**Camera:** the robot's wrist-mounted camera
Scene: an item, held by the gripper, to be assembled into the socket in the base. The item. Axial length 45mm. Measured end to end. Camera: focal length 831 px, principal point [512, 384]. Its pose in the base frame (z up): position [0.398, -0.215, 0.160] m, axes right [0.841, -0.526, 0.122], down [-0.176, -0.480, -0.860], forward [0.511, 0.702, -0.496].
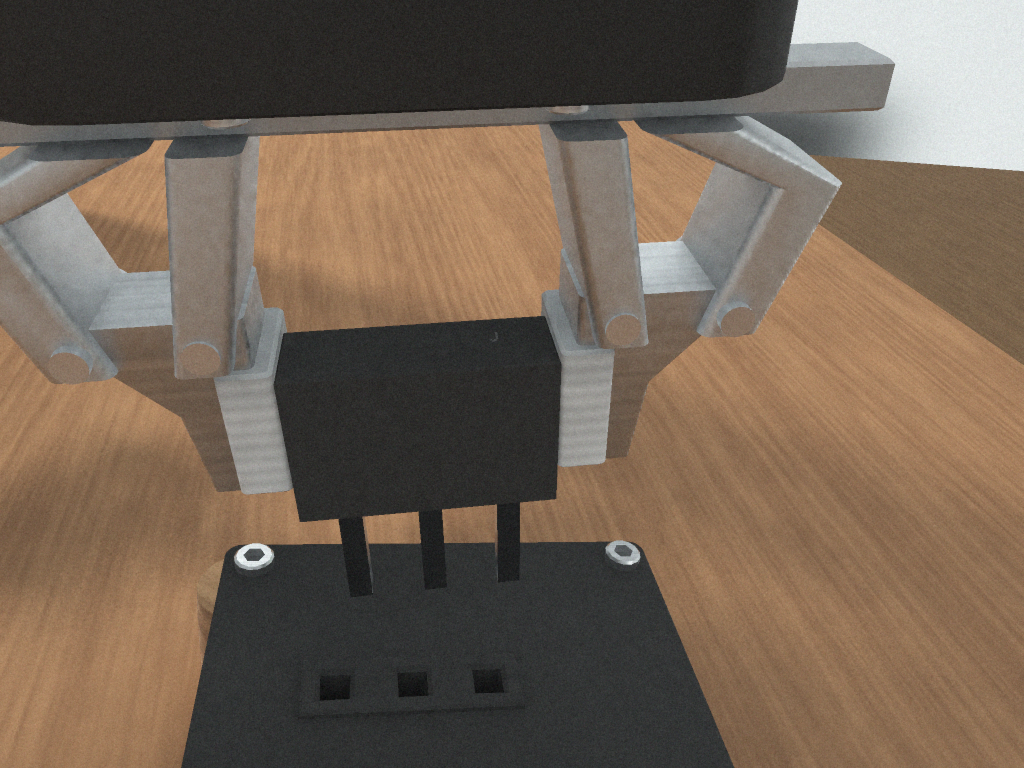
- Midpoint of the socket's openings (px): [413, 681]
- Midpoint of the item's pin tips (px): [435, 580]
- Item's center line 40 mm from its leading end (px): [420, 378]
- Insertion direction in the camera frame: [-0.12, 0.86, 0.50]
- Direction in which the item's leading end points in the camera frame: [0.00, 0.83, 0.55]
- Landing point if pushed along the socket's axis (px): [431, 620]
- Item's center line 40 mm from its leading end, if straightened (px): [456, 370]
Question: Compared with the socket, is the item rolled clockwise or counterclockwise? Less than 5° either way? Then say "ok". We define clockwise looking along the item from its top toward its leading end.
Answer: ok
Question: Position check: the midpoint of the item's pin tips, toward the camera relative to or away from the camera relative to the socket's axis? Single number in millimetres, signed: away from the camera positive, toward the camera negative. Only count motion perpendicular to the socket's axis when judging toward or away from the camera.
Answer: 12.9
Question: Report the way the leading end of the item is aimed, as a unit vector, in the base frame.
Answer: [0.14, -0.01, -0.99]
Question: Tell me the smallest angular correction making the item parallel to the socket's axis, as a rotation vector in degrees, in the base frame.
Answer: [1, 8, 0]
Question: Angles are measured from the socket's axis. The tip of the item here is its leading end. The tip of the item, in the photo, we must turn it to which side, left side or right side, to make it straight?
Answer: left
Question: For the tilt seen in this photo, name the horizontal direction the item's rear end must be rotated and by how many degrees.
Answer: Right, 7°
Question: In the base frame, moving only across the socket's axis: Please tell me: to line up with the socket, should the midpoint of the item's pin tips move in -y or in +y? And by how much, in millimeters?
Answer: -y, 10.0 mm
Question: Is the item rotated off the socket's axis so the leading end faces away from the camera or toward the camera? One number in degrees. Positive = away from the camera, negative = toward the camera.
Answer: 4
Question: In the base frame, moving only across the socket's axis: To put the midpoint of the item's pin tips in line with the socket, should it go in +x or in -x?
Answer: -x
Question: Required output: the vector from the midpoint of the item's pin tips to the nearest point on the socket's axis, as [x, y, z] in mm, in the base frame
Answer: [-8.3, -10.0, 0.0]
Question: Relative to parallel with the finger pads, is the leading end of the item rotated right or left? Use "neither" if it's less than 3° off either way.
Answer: neither
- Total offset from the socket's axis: 13.0 mm
